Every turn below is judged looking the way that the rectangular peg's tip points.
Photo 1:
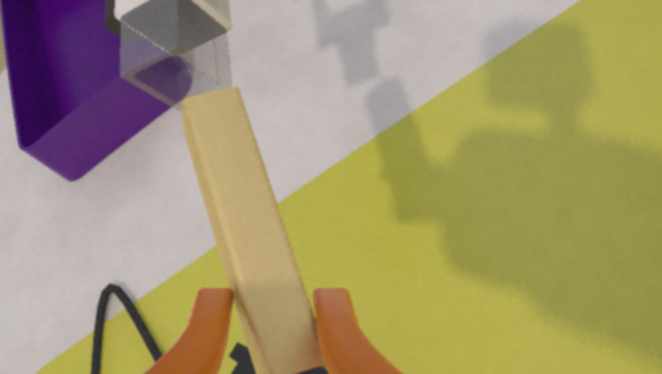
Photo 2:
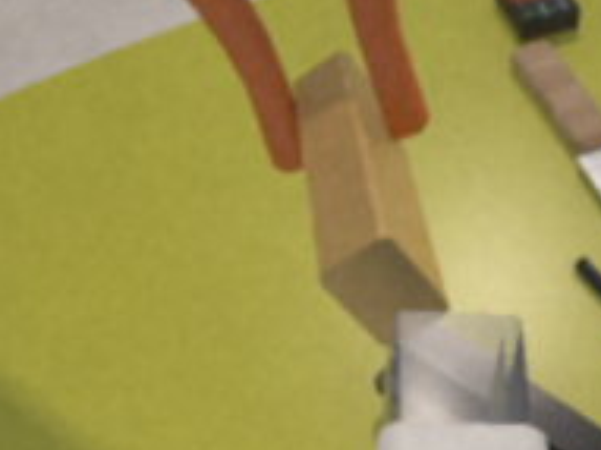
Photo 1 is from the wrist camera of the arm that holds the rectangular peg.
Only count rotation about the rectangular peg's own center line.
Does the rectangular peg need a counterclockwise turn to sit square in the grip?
yes
